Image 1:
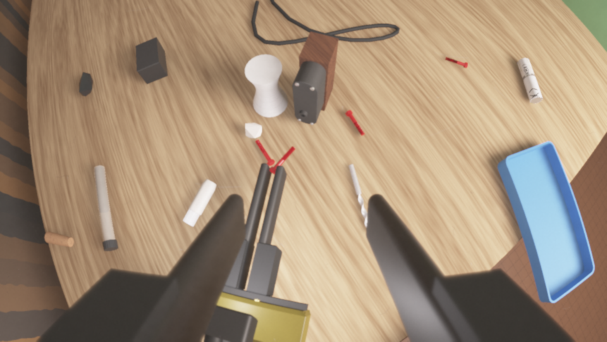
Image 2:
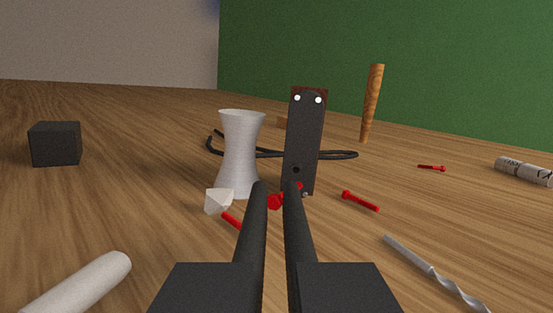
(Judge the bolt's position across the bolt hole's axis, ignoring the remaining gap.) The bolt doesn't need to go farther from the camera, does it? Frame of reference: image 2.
Yes, it does.
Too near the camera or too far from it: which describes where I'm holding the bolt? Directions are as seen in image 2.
Too near the camera.
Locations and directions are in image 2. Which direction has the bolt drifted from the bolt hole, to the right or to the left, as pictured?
It has drifted to the right.
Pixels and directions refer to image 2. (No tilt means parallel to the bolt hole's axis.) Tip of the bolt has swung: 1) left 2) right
2
